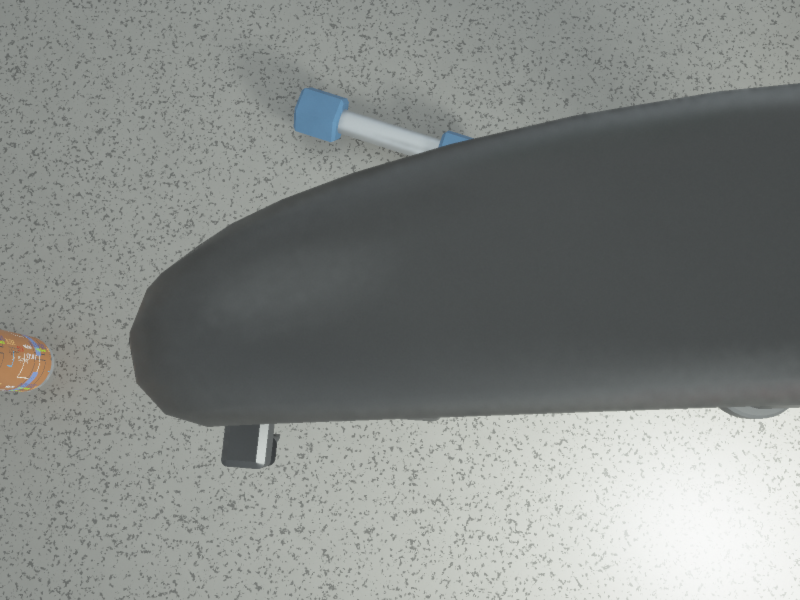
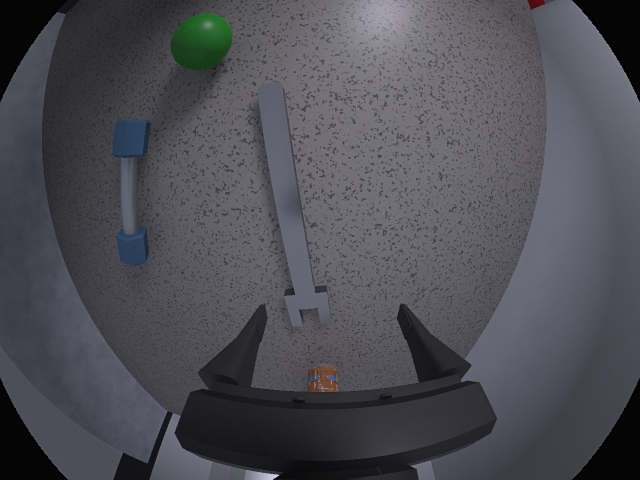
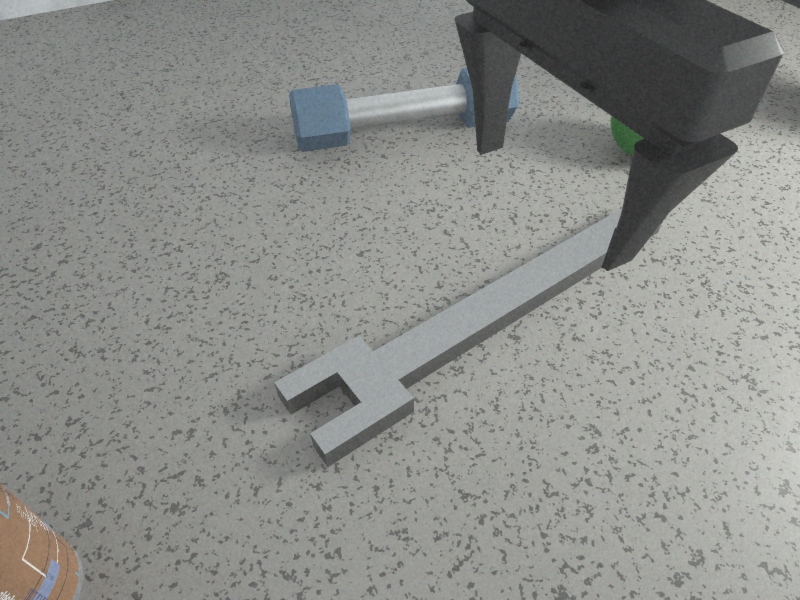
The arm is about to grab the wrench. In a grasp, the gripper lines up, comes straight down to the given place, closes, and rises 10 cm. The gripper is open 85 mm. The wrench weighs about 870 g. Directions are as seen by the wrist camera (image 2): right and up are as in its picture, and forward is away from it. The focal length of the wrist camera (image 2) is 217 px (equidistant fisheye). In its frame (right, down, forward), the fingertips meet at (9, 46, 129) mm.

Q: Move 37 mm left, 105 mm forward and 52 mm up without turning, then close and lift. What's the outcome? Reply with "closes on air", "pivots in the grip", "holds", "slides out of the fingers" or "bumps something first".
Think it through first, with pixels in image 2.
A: Open fingertips: (256, 233) and (332, 234)
Their height above the table: 3 mm
Way in: clear.
The fingers overlap it by 11 mm from their tips.
Width at the pads: 25 mm
Once gripped, the pads press on it about 10° from head-on.
Weight: about 870 g
Center of mass: (294, 234), 2 mm horizontally from the middle of where it's gripped
The pads can hold that.
Answer: holds
